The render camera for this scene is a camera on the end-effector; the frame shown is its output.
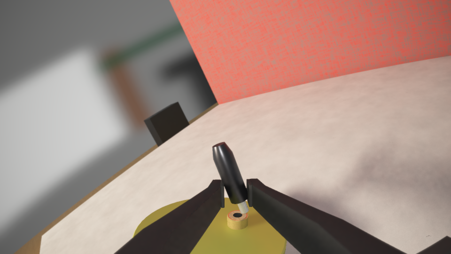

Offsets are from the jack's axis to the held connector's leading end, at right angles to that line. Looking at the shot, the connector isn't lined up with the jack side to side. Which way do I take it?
Left
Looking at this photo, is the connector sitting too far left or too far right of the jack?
It's sitting too far right.
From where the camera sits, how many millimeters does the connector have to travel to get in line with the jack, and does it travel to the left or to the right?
4.9 mm, to the left
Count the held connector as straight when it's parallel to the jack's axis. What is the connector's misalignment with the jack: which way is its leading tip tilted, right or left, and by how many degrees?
Right, 19 degrees
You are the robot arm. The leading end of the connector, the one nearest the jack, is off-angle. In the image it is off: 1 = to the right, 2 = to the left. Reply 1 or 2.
1
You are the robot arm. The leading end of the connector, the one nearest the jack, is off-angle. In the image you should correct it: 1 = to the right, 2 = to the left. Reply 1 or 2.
2
